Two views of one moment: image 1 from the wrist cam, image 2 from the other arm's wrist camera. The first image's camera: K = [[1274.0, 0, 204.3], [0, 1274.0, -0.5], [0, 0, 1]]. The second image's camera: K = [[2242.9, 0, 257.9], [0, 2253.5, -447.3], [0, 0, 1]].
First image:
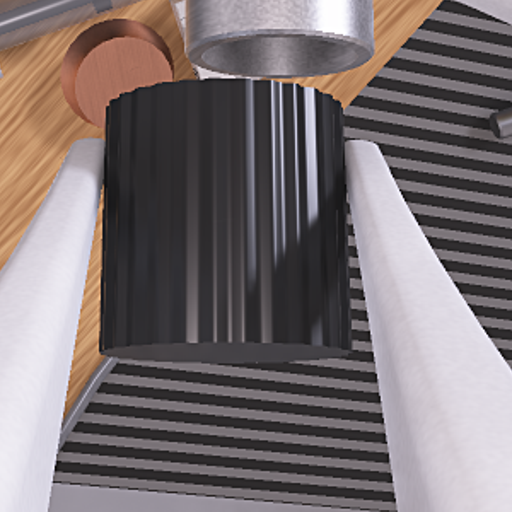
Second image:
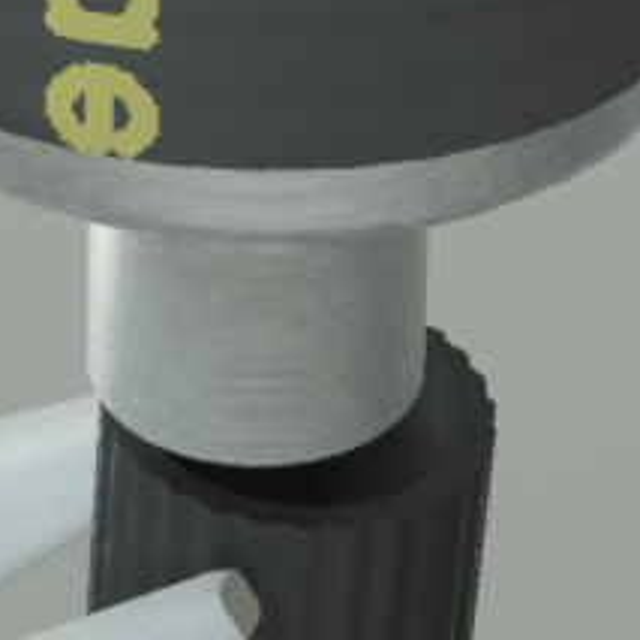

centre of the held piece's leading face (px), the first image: (224, 111)
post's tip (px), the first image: (279, 57)
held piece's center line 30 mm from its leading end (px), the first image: (225, 348)
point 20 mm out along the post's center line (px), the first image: (280, 210)
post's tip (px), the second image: (256, 363)
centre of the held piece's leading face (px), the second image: (298, 395)
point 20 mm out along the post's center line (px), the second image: (253, 595)
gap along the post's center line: 7.1 mm
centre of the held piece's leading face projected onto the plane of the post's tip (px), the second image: (300, 314)
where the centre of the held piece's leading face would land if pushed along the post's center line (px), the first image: (224, 59)

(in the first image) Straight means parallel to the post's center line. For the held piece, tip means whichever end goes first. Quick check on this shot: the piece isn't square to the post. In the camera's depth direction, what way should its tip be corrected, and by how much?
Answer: Toward the camera, 3°

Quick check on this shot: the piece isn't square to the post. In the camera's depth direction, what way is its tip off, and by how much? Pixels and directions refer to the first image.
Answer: Away from the camera, 3°

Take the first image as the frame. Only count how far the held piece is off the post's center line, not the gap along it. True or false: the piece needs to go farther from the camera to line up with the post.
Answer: False

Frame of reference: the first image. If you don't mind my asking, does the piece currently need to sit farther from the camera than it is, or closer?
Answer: closer
